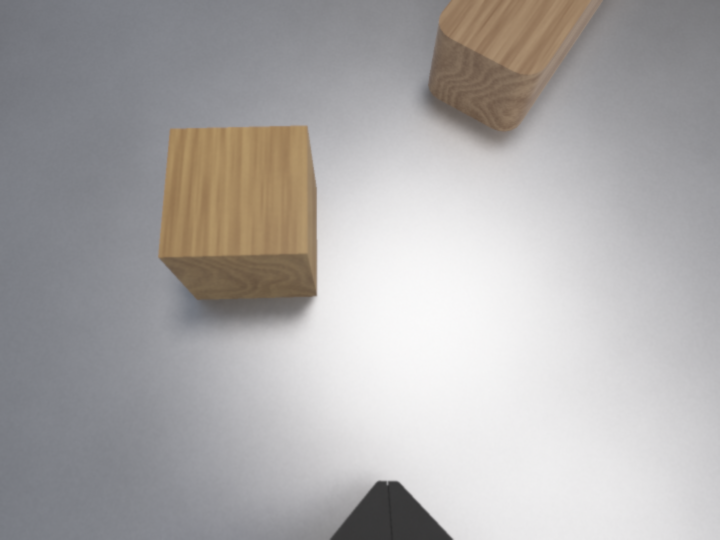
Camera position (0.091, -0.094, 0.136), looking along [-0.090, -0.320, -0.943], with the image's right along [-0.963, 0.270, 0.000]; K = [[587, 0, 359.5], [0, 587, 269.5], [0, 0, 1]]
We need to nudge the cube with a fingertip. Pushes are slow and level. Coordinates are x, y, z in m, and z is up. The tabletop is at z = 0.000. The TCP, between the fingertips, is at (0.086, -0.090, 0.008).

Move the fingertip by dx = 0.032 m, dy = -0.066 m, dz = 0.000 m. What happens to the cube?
It slides, and turns clockwise by about 35° (seen from above).
